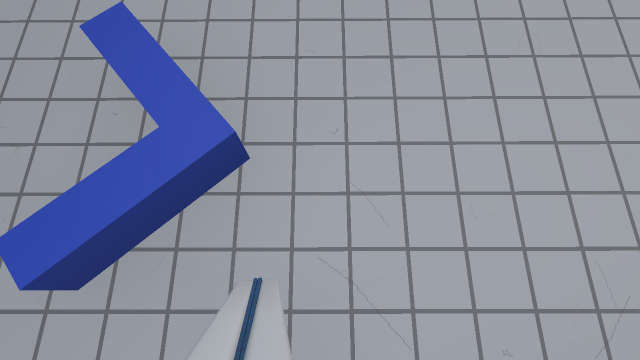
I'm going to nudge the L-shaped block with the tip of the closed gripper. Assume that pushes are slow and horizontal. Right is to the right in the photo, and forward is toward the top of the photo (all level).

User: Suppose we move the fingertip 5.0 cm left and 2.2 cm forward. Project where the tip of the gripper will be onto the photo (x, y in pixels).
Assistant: [97, 214]

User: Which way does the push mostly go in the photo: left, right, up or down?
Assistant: left

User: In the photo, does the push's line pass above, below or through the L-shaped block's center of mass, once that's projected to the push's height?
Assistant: Below it

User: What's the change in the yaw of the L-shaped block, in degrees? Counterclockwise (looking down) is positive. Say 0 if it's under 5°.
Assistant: -17

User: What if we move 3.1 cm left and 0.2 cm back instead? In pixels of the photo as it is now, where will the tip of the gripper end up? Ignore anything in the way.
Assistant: [146, 297]
